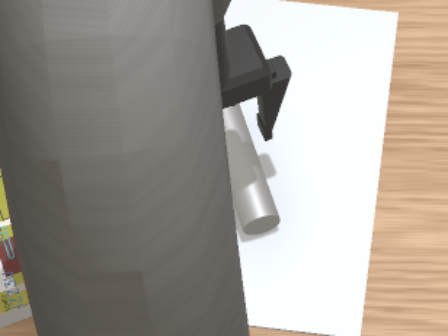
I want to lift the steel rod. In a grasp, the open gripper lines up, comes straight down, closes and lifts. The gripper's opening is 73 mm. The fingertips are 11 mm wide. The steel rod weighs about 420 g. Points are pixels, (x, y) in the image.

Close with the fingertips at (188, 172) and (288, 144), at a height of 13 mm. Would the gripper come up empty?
No
